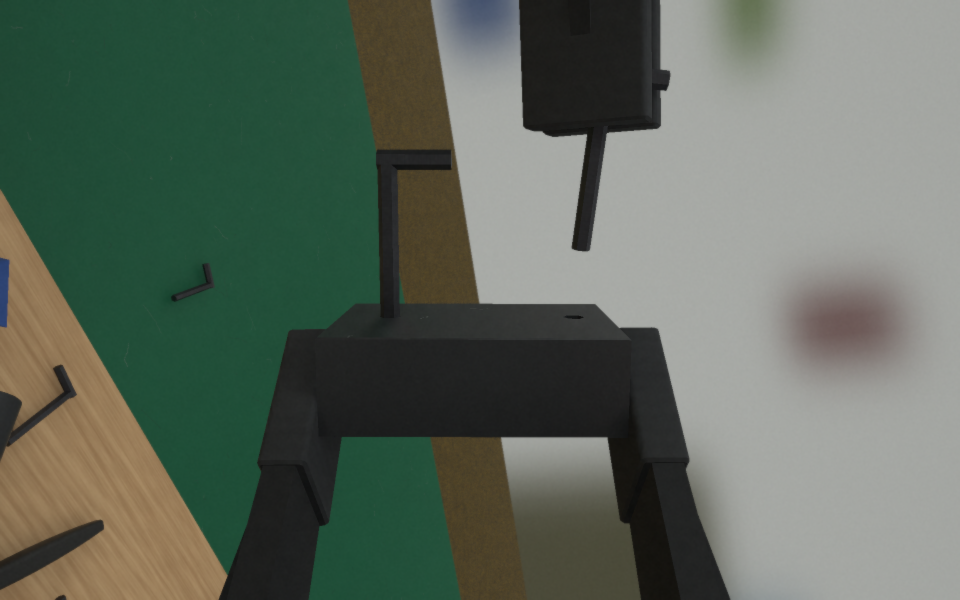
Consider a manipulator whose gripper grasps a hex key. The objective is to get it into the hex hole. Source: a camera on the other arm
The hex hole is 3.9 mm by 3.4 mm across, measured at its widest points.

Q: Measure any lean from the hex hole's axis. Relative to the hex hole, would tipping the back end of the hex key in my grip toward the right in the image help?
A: No
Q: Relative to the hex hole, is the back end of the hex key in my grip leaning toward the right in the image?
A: Yes
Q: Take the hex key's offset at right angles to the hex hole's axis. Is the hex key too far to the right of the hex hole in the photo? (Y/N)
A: Y
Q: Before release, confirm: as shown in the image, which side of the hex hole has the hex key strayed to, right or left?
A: Right
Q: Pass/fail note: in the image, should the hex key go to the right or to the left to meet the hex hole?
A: To the left
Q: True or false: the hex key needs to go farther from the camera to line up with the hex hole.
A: False
